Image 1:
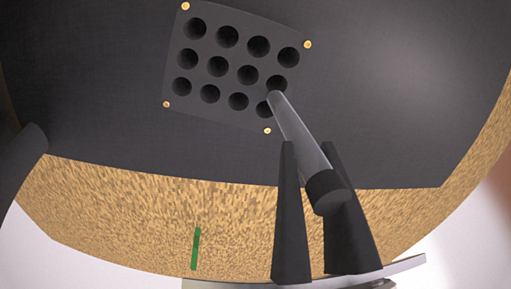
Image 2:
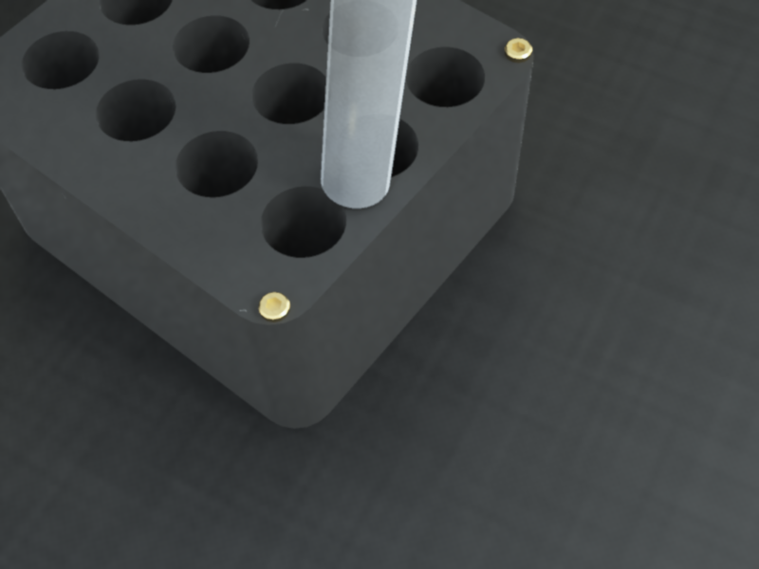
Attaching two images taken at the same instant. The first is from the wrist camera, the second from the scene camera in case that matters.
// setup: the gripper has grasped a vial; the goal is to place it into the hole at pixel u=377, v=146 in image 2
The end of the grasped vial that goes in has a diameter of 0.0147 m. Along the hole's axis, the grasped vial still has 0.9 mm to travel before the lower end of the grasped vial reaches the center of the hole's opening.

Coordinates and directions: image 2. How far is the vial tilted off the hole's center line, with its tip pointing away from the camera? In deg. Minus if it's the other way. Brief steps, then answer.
If it were straight, the vial would be seen about 36° from end-on
It's seen about 38° from end-on
Its rear end leans 38 - 36 = 2° farther from the camera, so its tip points closer to the camera
=> -2
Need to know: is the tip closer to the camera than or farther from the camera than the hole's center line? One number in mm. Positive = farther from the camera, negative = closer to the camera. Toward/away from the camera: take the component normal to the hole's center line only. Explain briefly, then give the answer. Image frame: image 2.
Image 2: tip at [355, 183], hole at [377, 146]
Image 1: tip at [274, 97], hole at [276, 84]
Let g be the gap along the axis, d the offset away from image 2's camera, and s the offset to the right in image 2
s ≈ -5.3 mm
In image 2 it looks -7.7 mm out along the axis: 0.61 g + 0.79 d + 0.01 s = -7.7
In image 1 it looks 9.9 mm out along the axis: 0.4 g - 0.92 d - 0.02 s = 9.9
Solving: g = 0.8 mm, d = -10.3 mm
=> -10.3
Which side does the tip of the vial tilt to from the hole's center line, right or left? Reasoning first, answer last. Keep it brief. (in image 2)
Tip at [355, 183]
30 mm back along its center line: [364, 85]
If it were straight, that would be at [347, 90]
The difference has a component of 17.7 px right
At about 5.28 px/mm, that's 17.7 / 5.28 = 3.4 mm
Its rear end leans asin(3.4 / 30) = 7° that way, so its tip points left
=> Left
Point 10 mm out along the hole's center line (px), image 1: [278, 89]
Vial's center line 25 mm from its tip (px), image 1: [282, 110]
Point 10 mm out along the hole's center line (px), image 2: [375, 116]
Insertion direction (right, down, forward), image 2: [0.03, 0.50, 0.86]
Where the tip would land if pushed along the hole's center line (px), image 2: [355, 185]
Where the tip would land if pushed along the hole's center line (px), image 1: [274, 97]
